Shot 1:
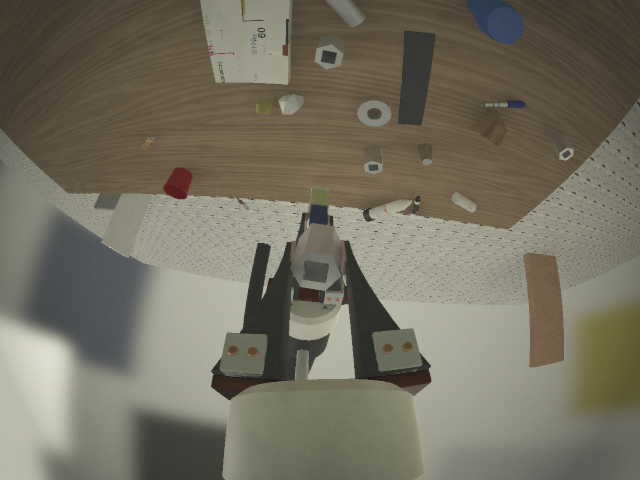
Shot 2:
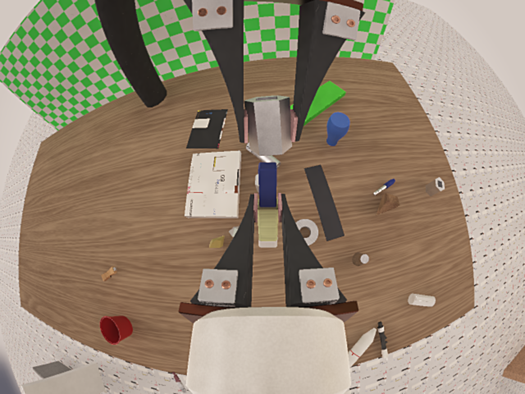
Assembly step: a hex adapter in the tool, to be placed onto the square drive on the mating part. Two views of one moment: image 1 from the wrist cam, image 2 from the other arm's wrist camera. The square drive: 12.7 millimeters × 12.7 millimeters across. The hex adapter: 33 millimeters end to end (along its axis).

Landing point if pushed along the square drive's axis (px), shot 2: (271, 165)
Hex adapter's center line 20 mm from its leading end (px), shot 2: (268, 119)
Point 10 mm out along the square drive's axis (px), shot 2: (267, 151)
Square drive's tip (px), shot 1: (317, 230)
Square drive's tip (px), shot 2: (267, 165)
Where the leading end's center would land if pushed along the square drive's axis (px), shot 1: (320, 231)
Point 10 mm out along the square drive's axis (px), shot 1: (317, 237)
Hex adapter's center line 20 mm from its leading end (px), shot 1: (317, 258)
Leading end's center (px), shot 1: (320, 241)
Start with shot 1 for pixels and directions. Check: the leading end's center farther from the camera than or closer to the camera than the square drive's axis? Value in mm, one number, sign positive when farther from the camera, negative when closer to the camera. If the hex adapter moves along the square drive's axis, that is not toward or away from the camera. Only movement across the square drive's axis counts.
0.7
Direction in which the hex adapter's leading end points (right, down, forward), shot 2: [0.09, 0.82, 0.57]
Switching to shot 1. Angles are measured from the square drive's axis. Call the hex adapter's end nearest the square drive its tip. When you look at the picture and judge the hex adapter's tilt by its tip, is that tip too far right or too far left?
The tip is too far right.
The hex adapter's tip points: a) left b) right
b
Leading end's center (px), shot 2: (270, 148)
